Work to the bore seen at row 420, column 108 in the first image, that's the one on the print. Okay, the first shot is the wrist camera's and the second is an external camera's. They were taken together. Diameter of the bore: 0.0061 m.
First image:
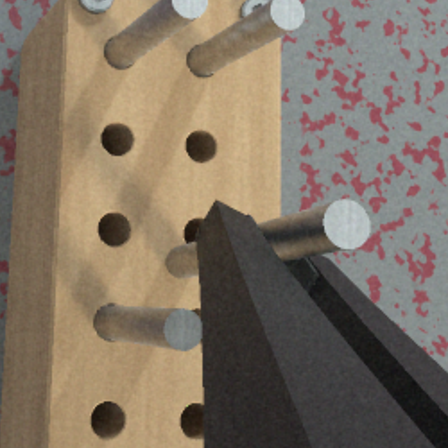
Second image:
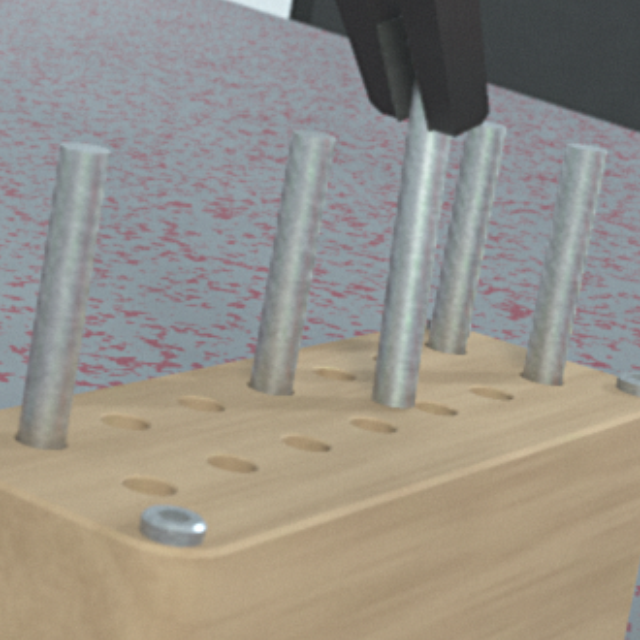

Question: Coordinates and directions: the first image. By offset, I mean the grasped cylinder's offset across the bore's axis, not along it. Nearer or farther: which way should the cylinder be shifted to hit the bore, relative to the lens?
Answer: Nearer

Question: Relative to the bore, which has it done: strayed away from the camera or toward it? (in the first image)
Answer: away

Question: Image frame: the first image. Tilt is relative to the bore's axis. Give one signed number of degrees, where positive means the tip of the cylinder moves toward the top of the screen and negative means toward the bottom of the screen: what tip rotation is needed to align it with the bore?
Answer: 2

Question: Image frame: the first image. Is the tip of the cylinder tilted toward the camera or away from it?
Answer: away

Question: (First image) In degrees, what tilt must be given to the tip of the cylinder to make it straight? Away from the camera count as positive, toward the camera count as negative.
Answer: -4°

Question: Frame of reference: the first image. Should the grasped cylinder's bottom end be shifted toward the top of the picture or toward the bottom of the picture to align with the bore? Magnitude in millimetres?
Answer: Down, 28.2 mm

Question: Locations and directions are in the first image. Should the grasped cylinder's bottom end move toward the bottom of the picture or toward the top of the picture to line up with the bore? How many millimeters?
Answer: Down, 28.2 mm

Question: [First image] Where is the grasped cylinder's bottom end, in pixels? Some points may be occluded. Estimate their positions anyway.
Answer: (181, 262)

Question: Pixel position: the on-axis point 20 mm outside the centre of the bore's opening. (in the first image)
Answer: (145, 435)

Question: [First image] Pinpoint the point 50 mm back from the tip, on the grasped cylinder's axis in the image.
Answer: (291, 237)

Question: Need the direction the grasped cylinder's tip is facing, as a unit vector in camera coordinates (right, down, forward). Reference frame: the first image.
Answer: [-0.19, 0.24, 0.95]

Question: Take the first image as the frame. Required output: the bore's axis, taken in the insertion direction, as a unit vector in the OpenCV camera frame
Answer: [-0.25, 0.20, 0.95]

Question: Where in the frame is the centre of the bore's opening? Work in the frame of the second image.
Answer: (201, 403)

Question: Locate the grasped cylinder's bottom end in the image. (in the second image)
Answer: (392, 402)

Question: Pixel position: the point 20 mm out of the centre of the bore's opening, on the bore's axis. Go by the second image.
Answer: (225, 255)

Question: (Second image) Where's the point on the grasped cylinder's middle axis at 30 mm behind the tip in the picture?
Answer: (421, 184)

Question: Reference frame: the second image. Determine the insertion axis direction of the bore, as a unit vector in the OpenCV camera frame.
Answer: [-0.14, 0.98, 0.16]

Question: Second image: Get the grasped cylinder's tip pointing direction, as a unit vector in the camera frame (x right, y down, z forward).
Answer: [-0.11, 0.99, 0.09]

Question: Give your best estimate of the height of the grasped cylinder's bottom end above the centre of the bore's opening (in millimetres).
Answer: 0.4 mm

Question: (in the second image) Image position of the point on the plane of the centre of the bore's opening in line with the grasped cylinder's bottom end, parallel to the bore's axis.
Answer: (392, 405)

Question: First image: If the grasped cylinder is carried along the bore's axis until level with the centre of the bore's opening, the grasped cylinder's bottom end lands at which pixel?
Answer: (180, 262)

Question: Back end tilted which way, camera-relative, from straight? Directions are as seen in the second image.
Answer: Away from the camera.

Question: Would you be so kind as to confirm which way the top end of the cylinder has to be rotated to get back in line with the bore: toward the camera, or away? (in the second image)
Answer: Toward
